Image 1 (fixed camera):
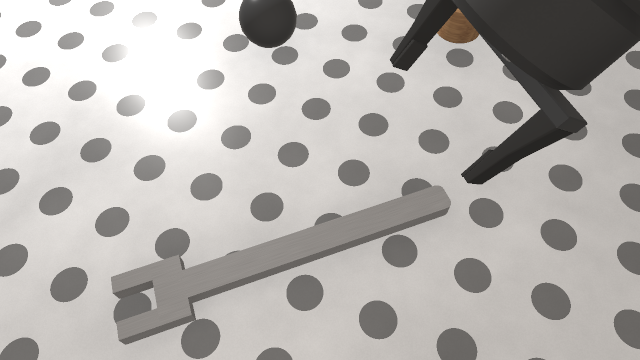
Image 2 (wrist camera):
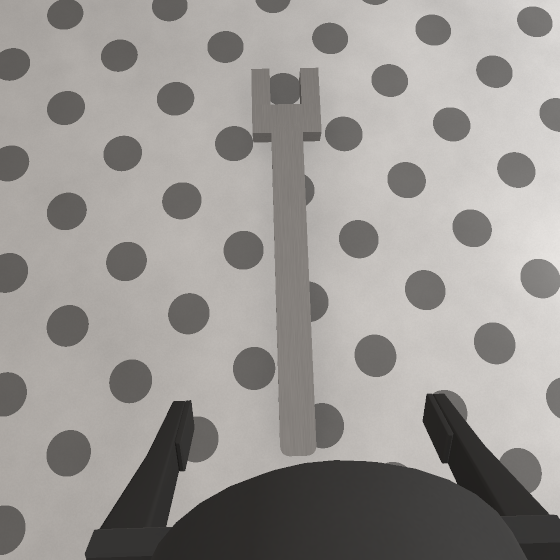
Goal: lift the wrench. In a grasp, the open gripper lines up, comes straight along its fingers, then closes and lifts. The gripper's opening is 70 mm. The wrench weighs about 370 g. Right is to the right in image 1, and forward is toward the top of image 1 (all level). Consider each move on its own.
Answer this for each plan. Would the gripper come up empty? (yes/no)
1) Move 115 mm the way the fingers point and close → no
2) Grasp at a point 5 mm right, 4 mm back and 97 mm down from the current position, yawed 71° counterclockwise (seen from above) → yes
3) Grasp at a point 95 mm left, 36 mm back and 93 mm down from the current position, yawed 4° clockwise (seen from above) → no
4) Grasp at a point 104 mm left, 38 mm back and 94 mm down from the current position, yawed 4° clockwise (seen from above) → no
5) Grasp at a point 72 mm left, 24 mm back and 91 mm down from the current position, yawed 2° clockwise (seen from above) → no
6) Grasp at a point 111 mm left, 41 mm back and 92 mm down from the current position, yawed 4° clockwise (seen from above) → no
